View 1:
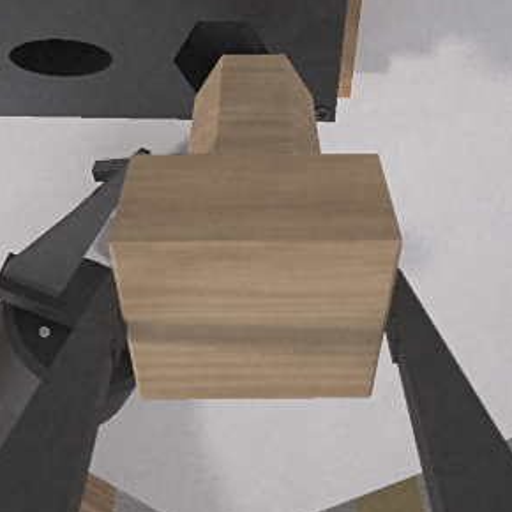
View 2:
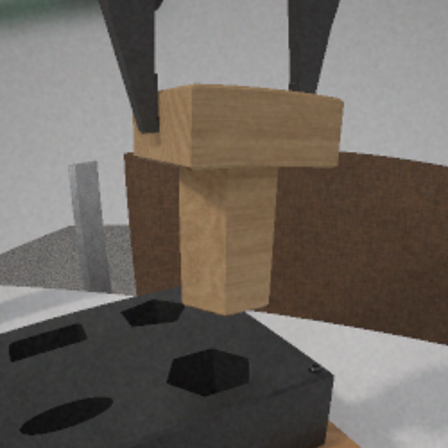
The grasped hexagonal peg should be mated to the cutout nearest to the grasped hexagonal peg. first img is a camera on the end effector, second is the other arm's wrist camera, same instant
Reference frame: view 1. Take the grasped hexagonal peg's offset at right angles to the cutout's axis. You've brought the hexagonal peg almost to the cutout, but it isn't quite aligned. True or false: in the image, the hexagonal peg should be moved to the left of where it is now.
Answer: True
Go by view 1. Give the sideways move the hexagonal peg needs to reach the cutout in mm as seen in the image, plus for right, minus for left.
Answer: -10.3 mm
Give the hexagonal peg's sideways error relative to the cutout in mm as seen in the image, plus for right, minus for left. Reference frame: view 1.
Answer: +10.3 mm
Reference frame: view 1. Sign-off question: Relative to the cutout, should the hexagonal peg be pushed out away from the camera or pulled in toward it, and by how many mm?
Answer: Out away from the camera, 4.4 mm
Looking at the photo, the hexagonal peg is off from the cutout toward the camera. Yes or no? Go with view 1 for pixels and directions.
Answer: Yes
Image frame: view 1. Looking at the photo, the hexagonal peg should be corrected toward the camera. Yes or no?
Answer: No
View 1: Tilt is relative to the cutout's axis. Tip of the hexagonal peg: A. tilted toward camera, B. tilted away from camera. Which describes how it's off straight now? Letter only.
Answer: A
